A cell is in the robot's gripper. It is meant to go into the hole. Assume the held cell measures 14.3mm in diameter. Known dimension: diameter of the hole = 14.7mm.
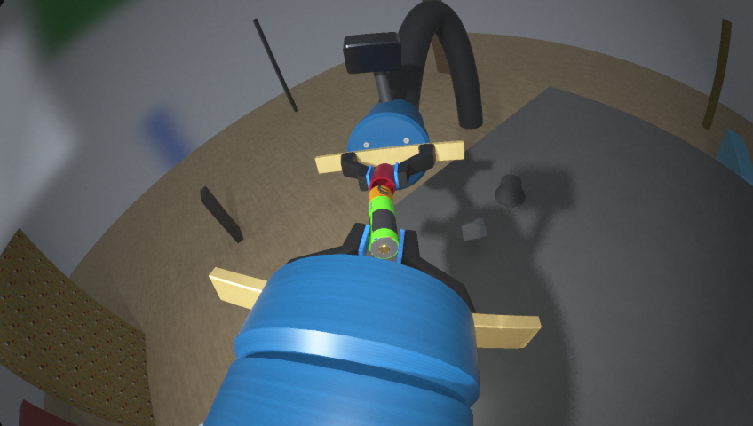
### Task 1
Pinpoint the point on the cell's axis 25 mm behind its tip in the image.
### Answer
[382, 218]

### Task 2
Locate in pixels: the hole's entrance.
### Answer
[382, 188]

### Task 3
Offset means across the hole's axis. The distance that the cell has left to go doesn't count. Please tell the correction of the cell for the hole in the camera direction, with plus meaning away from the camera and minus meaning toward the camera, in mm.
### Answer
+2 mm

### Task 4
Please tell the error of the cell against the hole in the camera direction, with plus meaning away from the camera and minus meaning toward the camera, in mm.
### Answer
-2 mm

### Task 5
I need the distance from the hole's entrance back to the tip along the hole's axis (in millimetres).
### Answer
14

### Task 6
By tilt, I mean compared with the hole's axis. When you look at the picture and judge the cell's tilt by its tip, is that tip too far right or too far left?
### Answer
The tip is too far left.

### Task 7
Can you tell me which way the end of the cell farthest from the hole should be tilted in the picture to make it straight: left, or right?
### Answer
Left

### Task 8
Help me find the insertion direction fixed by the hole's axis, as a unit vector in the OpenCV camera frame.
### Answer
[0.11, -0.54, 0.83]

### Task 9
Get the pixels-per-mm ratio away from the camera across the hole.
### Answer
1.3

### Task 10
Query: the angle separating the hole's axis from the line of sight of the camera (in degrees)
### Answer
28

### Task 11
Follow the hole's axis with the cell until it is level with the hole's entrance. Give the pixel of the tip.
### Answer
[382, 185]

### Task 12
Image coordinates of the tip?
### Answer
[380, 195]

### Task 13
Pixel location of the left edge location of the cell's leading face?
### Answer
[369, 193]

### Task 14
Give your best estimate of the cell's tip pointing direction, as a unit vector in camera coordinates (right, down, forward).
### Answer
[-0.03, -0.55, 0.83]

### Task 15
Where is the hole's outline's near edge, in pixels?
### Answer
[384, 178]
